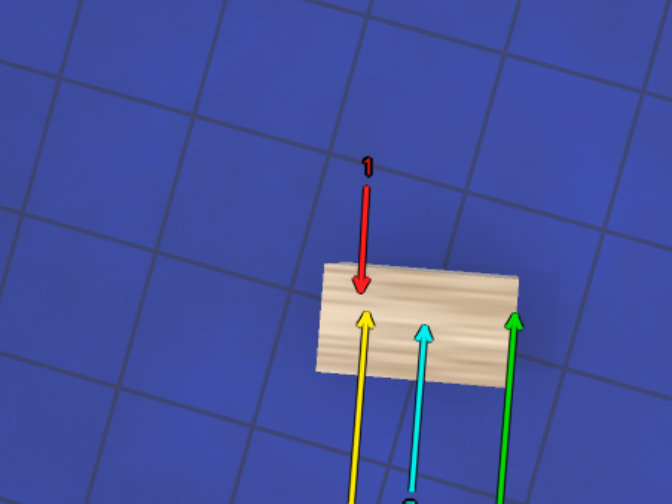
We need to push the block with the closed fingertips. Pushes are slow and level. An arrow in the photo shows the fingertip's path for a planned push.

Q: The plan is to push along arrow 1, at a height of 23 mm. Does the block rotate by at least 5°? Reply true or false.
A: true
